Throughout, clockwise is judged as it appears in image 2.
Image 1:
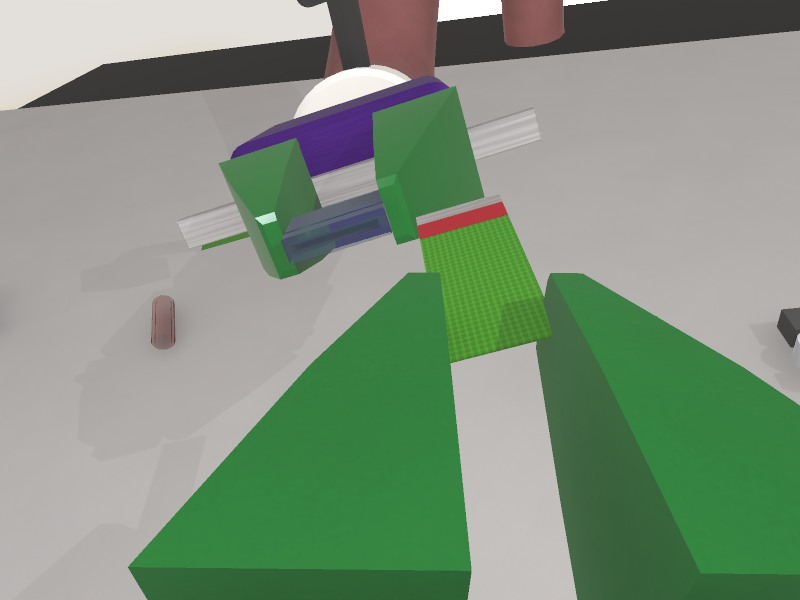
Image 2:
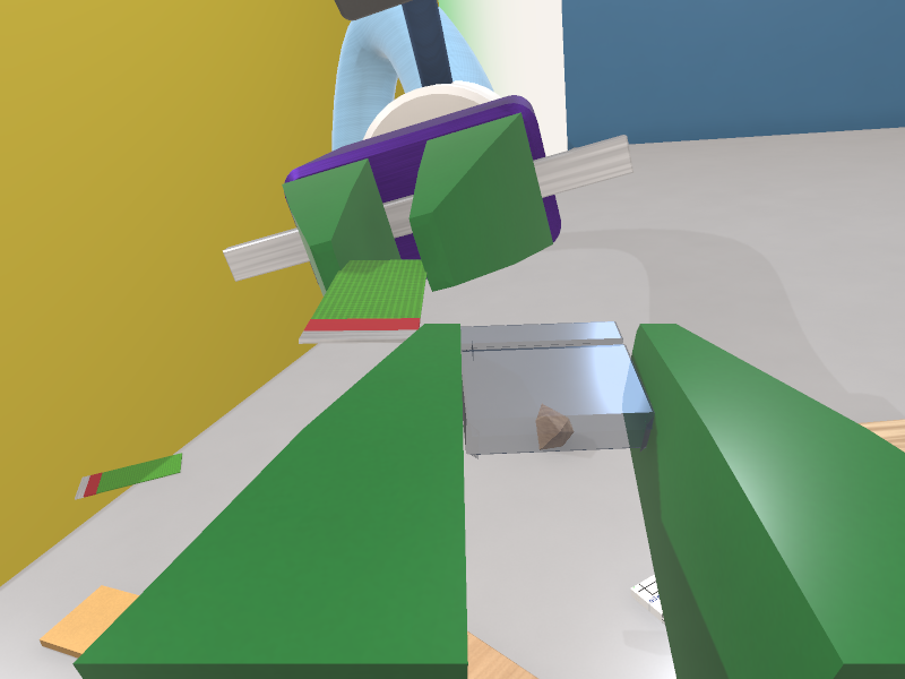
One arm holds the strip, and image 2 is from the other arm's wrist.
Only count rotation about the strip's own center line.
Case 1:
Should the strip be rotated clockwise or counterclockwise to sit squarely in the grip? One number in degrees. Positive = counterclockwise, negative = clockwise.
16

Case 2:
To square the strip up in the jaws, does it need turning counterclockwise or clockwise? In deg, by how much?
16° counterclockwise

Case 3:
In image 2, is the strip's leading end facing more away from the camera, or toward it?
toward
